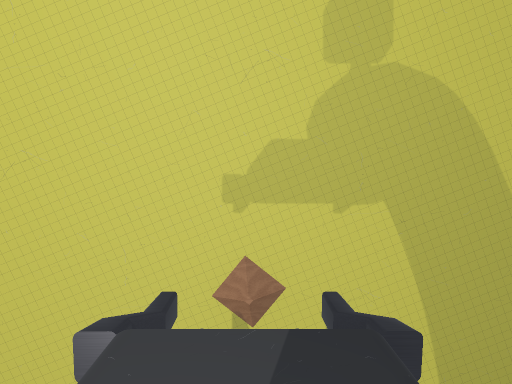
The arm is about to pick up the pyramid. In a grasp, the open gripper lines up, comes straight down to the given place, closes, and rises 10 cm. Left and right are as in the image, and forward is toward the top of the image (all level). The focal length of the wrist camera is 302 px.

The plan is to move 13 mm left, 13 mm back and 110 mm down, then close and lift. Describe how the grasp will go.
The fingers miss it, and close on air.

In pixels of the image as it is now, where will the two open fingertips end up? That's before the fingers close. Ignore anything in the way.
[193, 262] and [278, 262]

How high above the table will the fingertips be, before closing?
8 mm

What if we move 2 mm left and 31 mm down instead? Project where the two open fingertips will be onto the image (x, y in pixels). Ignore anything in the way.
[185, 281] and [306, 282]

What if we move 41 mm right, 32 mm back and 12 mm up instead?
[257, 378] and [409, 378]

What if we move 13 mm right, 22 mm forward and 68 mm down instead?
[216, 233] and [317, 234]

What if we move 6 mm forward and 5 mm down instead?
[179, 289] and [320, 289]
